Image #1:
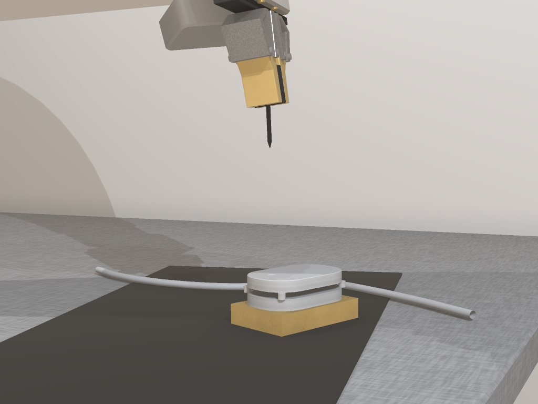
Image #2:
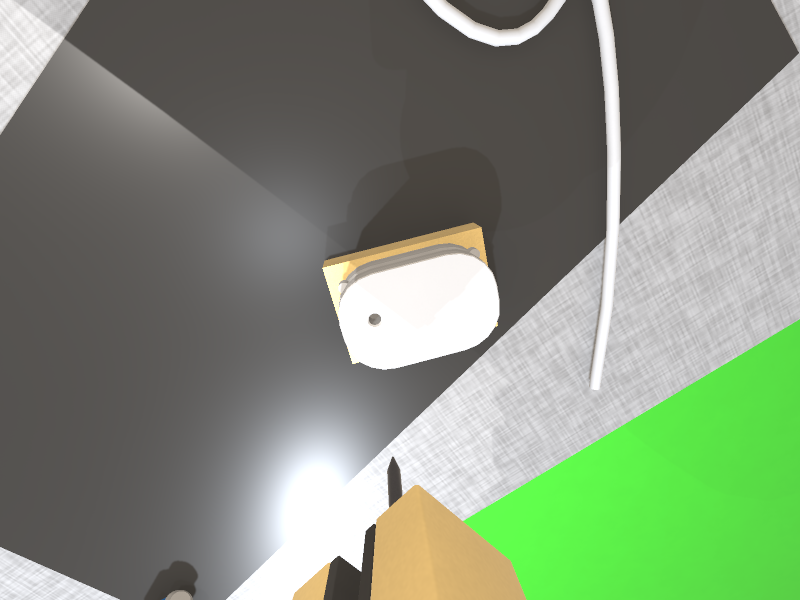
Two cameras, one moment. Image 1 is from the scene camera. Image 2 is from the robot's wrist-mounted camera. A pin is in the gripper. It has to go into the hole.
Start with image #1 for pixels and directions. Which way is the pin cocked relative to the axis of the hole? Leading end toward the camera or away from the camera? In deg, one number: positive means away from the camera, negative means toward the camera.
2
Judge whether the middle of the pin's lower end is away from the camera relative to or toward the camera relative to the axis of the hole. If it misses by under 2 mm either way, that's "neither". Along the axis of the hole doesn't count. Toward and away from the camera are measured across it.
neither
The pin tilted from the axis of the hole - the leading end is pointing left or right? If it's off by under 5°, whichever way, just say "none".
none
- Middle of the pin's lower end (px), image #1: [269, 148]
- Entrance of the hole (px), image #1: [271, 275]
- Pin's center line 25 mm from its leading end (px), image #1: [268, 110]
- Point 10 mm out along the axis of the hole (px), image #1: [271, 260]
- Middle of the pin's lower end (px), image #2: [392, 457]
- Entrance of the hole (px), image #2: [375, 319]
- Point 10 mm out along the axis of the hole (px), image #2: [376, 329]
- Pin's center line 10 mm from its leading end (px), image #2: [395, 490]
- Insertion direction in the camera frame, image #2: [-0.10, -0.33, 0.94]
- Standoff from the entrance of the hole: 8.6 cm
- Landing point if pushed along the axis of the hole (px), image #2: [375, 318]
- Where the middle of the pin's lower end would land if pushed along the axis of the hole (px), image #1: [271, 274]
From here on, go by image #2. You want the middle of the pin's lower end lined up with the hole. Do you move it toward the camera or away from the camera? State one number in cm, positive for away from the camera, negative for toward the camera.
0.1
